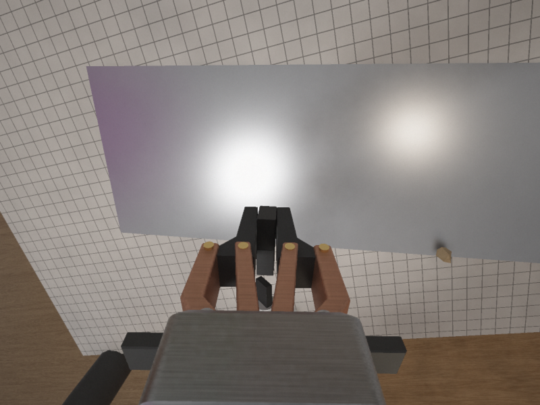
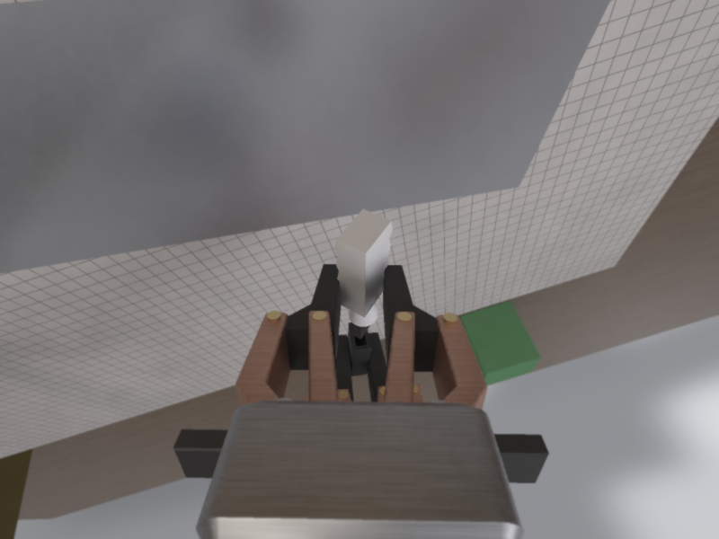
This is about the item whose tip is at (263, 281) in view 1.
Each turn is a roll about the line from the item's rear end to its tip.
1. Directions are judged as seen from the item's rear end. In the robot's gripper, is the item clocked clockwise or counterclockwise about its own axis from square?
Clockwise
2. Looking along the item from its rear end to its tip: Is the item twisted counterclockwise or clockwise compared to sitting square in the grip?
Clockwise
